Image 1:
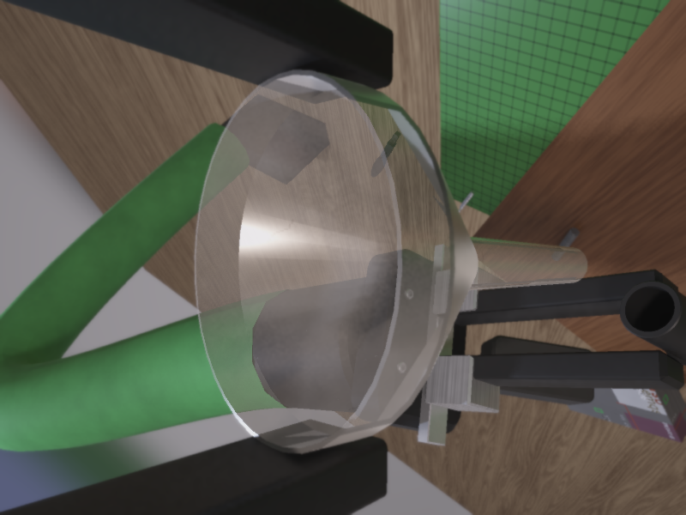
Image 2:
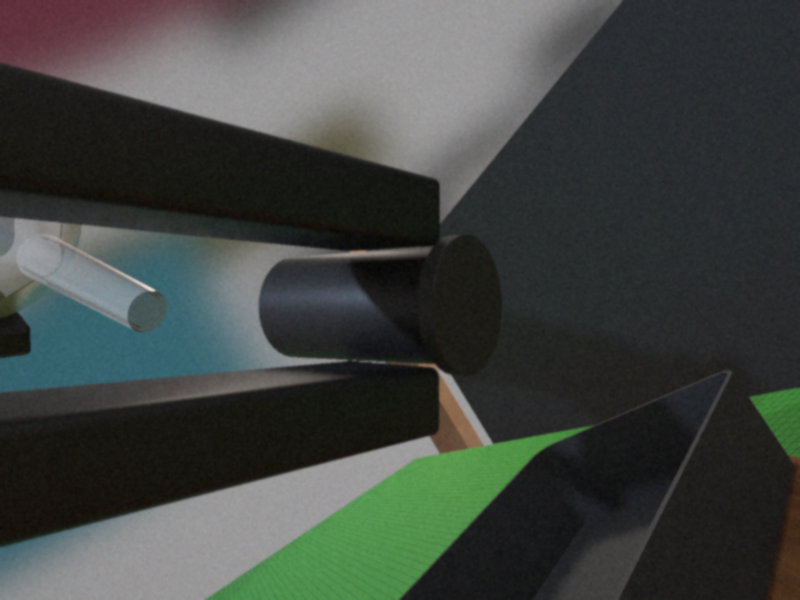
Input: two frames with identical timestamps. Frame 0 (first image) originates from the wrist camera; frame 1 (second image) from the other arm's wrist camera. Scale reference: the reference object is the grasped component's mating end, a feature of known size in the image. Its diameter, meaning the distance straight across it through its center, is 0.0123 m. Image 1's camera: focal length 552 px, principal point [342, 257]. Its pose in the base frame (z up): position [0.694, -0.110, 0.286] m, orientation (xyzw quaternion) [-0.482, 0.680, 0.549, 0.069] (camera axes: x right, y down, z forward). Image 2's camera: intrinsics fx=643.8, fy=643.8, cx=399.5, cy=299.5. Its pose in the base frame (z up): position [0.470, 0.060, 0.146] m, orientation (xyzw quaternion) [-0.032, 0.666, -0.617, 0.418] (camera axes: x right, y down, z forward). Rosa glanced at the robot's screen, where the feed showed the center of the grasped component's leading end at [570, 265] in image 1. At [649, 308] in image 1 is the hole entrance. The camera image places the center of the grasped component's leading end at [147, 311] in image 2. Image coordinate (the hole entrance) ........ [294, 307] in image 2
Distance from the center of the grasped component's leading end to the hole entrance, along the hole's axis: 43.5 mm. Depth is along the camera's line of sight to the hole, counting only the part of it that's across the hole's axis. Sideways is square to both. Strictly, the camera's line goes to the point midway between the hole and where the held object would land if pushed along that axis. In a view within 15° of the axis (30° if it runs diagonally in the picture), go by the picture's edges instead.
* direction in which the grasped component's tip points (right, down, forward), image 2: [0.79, 0.29, -0.54]

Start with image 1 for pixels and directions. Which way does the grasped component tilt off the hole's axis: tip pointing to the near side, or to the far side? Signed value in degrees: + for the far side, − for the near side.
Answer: 10

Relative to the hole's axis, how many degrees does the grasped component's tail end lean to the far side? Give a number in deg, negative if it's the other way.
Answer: -10

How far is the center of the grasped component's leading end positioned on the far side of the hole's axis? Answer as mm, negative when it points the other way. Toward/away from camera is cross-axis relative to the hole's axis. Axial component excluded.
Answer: 2.2
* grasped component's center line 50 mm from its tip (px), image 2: [38, 255]
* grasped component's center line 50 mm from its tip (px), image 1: [450, 263]
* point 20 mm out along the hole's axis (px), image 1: [619, 290]
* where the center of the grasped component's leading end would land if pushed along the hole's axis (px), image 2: [286, 310]
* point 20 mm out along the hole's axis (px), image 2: [224, 308]

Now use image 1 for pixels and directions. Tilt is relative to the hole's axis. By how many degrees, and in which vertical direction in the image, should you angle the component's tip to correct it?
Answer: 15° down

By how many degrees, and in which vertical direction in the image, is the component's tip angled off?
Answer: 15° up
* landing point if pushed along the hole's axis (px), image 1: [641, 307]

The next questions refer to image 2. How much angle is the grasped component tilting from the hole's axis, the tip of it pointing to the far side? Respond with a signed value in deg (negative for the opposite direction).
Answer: 1
